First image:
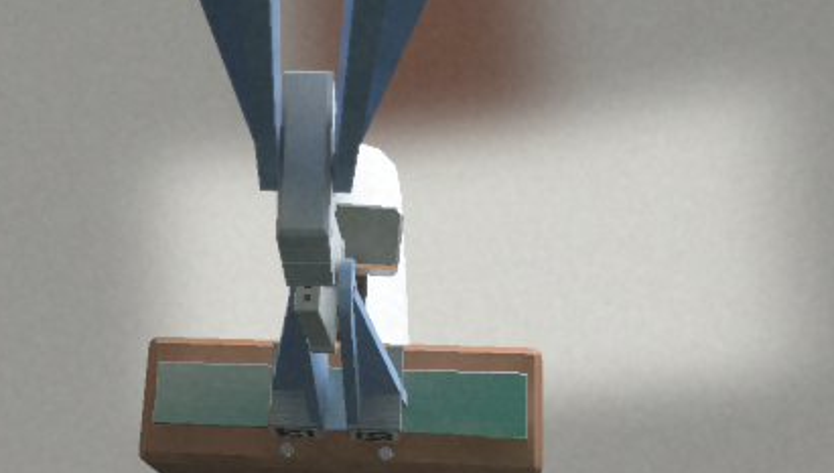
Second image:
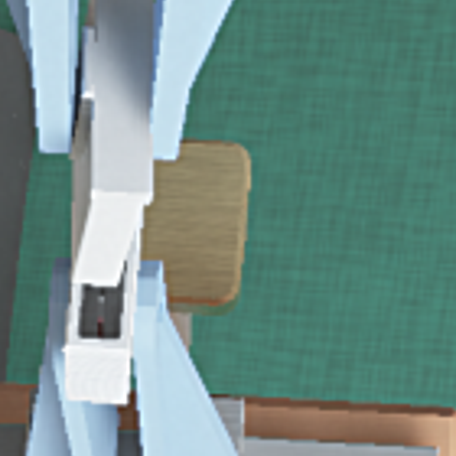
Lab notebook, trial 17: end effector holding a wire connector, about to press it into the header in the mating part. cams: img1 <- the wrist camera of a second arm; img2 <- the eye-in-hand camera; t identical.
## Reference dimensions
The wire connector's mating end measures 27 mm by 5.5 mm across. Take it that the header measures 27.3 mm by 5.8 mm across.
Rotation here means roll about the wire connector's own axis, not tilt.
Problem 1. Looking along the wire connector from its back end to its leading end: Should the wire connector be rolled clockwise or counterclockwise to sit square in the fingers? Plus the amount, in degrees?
2 degrees clockwise
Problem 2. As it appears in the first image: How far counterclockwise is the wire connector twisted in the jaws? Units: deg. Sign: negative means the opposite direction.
-2
